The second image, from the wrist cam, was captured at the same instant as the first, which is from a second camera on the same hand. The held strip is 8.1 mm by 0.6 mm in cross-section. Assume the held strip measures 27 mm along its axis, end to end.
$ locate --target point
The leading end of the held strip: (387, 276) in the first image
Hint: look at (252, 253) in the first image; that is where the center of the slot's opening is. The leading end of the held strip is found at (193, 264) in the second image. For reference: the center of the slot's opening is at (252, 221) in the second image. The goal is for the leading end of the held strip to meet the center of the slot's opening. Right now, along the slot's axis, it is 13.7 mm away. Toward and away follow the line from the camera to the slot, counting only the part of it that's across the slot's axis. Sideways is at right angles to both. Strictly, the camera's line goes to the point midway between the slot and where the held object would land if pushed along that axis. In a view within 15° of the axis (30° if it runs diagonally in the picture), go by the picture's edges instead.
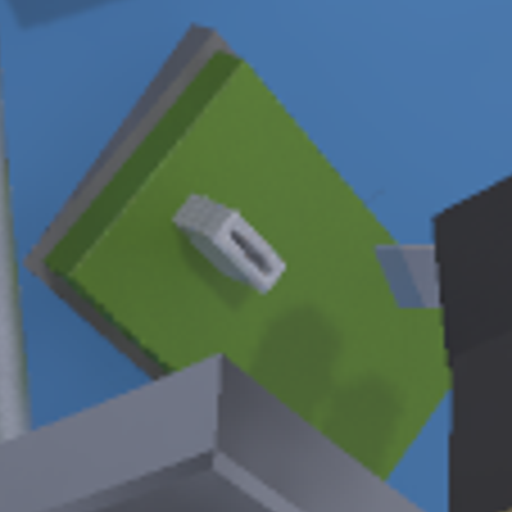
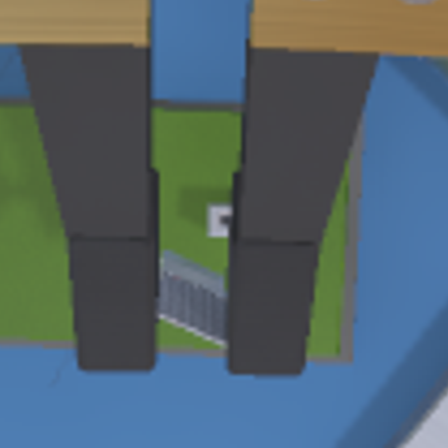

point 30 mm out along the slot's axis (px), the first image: (446, 335)
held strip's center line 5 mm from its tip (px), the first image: (421, 277)
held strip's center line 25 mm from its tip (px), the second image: (191, 324)
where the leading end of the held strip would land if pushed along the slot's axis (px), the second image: (207, 261)
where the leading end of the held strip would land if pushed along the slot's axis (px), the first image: (305, 243)

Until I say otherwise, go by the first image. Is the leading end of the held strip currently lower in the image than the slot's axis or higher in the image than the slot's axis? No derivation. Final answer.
higher

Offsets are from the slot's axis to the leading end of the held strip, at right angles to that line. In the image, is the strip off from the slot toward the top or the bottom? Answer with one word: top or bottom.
top

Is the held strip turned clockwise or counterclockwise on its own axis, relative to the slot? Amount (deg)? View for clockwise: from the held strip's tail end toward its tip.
clockwise, 24 degrees

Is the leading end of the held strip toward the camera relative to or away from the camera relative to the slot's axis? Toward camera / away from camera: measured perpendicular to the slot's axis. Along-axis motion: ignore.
away

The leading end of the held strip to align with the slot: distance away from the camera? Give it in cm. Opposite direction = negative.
-0.7

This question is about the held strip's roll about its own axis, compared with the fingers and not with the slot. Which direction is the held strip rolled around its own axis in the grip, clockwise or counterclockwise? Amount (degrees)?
clockwise, 24 degrees

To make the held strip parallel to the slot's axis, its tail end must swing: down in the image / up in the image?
down

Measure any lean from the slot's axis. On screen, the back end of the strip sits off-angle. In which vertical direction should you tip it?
Down

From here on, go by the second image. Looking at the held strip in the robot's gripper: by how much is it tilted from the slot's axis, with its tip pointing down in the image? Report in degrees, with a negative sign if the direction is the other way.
-13

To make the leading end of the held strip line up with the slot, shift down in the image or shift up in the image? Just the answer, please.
up
